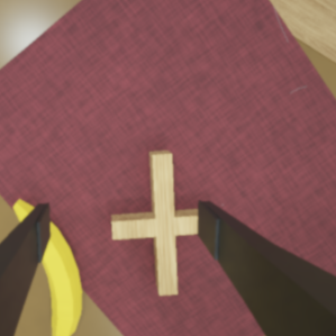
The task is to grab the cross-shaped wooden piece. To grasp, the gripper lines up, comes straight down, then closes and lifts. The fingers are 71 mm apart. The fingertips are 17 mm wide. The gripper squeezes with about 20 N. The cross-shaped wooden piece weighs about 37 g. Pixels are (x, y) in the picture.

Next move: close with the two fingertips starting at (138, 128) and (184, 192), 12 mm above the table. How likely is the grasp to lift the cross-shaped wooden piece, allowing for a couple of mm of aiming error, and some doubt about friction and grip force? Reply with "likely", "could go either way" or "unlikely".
unlikely
